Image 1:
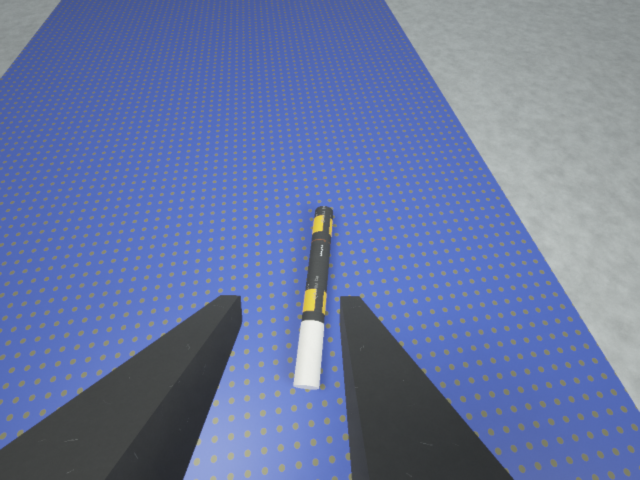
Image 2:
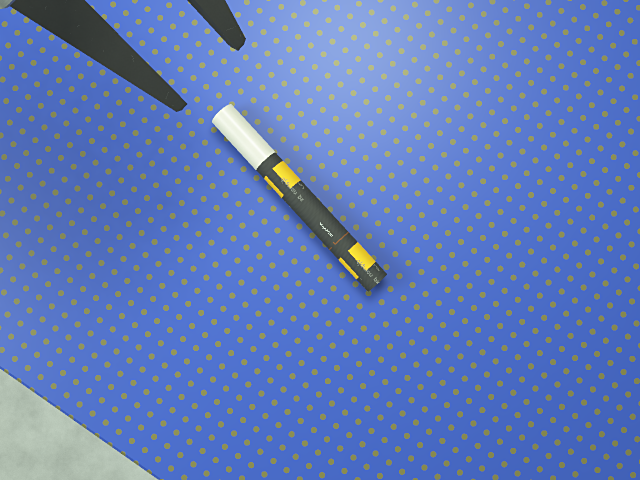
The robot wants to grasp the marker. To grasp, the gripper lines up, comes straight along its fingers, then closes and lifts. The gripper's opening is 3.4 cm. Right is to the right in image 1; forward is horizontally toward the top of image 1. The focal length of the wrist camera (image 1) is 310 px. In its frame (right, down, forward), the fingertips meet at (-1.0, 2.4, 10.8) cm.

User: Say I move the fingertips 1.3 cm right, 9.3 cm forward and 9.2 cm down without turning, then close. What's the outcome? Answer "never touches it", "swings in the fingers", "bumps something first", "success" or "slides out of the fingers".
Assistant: never touches it

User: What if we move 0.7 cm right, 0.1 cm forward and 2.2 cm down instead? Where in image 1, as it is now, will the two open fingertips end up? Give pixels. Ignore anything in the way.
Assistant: (271, 324) and (354, 324)

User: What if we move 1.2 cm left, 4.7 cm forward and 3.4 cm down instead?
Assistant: (245, 245) and (310, 246)

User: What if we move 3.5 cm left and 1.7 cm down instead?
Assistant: (161, 323) and (248, 324)

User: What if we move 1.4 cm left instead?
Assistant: (201, 309) and (299, 309)

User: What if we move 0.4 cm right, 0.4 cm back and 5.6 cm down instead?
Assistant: (273, 356) and (342, 357)

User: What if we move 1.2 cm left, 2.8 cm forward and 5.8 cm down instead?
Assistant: (248, 297) and (310, 297)

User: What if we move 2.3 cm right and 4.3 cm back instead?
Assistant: (304, 458) and (430, 459)

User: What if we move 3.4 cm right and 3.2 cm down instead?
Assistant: (335, 335) and (413, 335)
